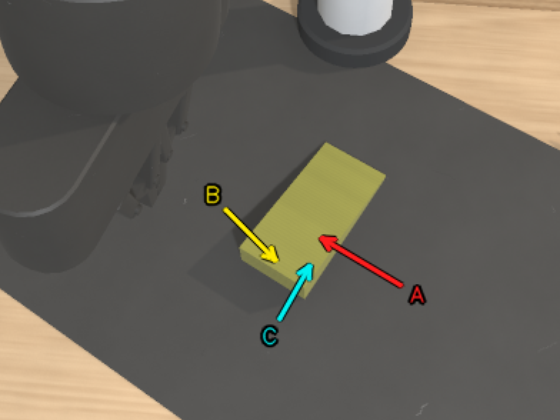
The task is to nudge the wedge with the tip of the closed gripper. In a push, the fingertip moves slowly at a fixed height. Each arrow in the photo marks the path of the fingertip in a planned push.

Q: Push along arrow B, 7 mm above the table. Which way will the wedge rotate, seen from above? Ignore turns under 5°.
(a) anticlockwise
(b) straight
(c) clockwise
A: a
